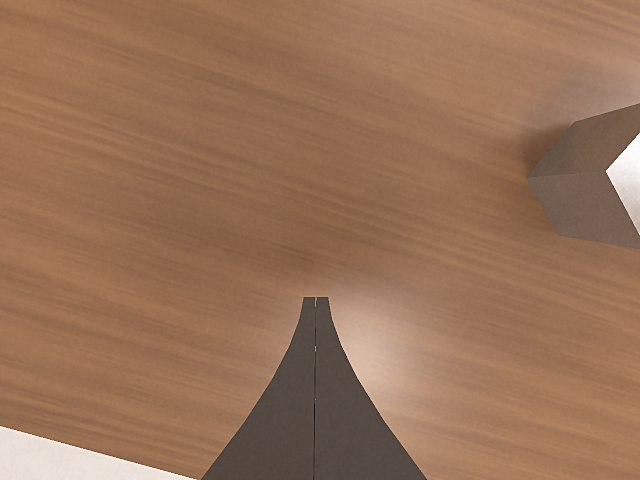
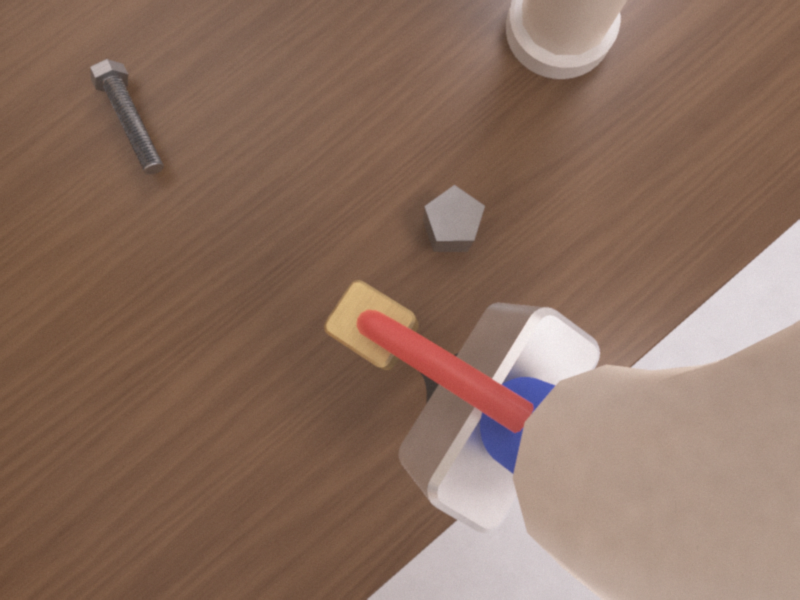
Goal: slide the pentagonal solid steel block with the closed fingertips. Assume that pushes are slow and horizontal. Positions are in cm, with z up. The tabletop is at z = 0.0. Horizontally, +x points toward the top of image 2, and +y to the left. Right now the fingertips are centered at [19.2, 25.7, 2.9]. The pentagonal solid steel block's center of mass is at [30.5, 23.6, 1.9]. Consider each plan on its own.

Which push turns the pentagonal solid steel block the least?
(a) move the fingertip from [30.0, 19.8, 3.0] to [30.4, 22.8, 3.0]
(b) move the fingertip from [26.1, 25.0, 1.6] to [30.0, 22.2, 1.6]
(a)

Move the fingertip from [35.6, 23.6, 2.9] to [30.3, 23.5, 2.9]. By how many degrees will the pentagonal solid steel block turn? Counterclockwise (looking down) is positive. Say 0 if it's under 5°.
0

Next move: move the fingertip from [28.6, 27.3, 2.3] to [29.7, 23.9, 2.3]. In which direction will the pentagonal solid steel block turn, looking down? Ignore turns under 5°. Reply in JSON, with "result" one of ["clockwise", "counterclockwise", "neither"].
{"result": "counterclockwise"}

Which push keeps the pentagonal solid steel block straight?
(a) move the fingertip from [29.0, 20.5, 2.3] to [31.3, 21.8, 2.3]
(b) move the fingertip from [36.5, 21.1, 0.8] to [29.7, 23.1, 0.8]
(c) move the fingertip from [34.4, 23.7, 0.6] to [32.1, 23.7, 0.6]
(c)

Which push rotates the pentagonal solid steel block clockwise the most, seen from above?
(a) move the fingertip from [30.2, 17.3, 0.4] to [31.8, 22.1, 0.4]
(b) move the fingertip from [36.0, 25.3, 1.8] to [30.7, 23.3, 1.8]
(b)

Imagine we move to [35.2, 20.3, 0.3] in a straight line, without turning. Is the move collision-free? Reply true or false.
false
